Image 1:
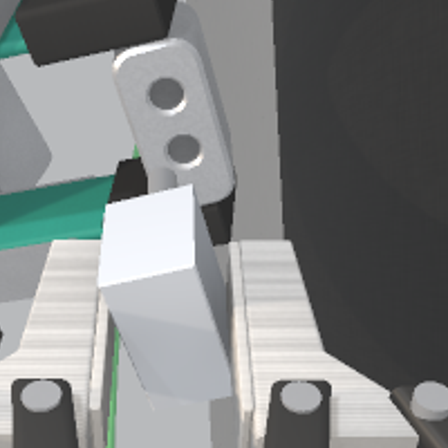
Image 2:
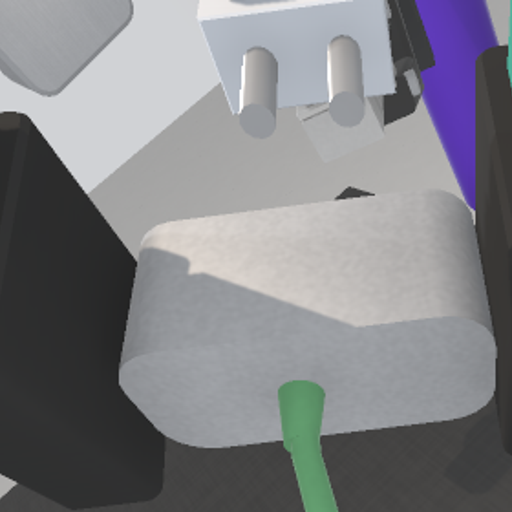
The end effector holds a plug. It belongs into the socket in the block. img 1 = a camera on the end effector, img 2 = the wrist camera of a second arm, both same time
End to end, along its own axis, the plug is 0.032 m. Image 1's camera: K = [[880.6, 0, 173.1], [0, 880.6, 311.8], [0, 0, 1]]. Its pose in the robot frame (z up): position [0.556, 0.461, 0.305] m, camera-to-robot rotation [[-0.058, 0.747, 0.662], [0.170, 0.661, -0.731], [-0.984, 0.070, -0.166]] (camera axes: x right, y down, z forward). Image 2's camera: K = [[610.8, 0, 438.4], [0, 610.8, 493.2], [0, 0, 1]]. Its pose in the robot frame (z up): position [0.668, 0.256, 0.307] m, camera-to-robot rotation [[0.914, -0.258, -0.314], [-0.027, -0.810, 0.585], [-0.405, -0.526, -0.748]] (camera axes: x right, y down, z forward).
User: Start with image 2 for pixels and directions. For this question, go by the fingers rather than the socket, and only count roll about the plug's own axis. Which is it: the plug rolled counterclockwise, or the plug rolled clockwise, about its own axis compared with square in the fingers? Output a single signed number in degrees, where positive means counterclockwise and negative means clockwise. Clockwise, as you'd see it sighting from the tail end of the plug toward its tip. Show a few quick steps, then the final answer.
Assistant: Across its tip, its midline runs from (240, 123) to (363, 107)
Square in the fingers, that would run from (249, 140) to (358, 90)
So it's rolled about 16° counterclockwise
Final answer: 16
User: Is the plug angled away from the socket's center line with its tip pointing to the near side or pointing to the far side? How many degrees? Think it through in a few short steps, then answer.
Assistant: Tip at (302, 115)
20 mm back along its center line: (302, 32)
If it were straight, that would be at (302, 32)
The difference has a component of 0.2 px to the near side
At about 7.56 px/mm, that's 0.2 / 7.56 = 0.0 mm
Its tail end leans asin(0.0 / 20) = 0° that way
Final answer: 0 degrees
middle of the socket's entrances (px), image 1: (175, 124)
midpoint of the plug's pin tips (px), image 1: (173, 209)
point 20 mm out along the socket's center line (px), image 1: (175, 184)
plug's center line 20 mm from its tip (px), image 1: (172, 288)
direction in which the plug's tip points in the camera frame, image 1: [0.00, -0.66, 0.75]
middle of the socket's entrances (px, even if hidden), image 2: (302, 266)
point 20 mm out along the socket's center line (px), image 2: (302, 153)
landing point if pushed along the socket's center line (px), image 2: (301, 264)
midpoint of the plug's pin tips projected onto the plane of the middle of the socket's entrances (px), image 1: (173, 125)
